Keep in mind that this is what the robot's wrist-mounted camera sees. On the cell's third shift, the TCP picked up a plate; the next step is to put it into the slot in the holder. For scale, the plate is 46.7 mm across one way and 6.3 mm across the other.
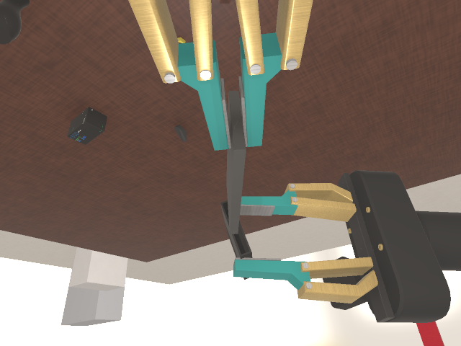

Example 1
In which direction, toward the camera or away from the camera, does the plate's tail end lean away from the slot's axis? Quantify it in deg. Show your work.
Leading end at (231, 207)
50 mm back along its center line: (233, 170)
If it were straight, that would be at (225, 173)
The difference has a component of 1.4 px away from the camera
At about 1.21 px/mm, that's 1.4 / 1.21 = 1.2 mm
Its tail end leans asin(1.2 / 50) = 1° that way, so its leading end points toward the camera
So: Away, 1°
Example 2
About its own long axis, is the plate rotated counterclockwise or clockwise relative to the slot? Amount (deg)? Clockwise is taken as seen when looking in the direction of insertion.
Clockwise, 15°
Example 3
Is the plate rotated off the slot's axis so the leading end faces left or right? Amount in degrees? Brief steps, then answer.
Leading end at (231, 207)
50 mm back along its center line: (233, 170)
If it were straight, that would be at (225, 173)
The difference has a component of 8.1 px right
At about 1.47 px/mm, that's 8.1 / 1.47 = 5.5 mm
Its tail end leans asin(5.5 / 50) = 6° that way, so its leading end points left
So: Left, 6°
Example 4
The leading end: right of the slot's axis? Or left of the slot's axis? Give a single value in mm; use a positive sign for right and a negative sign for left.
-0.2
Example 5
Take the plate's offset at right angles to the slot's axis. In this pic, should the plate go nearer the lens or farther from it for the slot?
Nearer
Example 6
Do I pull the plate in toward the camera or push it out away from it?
Pull it in toward the camera, 12.1 mm.
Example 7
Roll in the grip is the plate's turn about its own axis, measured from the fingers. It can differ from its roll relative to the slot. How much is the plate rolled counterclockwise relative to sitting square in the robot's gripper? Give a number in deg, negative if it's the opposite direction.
0
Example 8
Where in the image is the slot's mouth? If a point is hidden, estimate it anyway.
(235, 226)
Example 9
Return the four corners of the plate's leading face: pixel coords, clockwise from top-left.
(226, 183), (233, 183), (237, 234), (229, 234)
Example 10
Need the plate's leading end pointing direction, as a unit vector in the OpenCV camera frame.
[-0.02, 0.61, 0.80]
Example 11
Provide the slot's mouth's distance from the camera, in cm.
25.1 cm
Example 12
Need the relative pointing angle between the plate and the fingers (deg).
6°
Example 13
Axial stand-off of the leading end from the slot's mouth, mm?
10.1 mm
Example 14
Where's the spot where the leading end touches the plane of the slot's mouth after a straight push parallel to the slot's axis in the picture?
(232, 213)
